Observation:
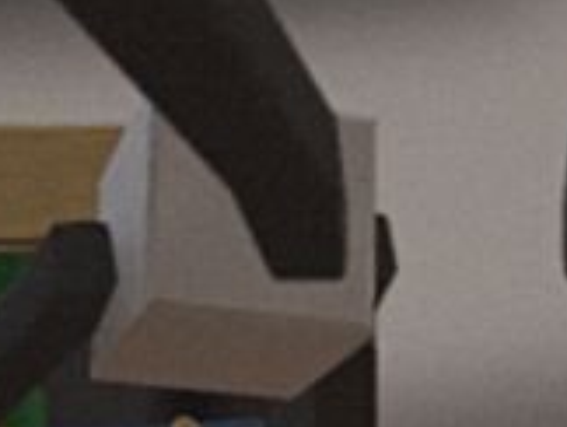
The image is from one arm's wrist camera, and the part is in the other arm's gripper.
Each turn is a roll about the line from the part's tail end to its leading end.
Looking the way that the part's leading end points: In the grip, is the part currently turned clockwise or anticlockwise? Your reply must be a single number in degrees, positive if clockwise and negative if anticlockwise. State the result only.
-10
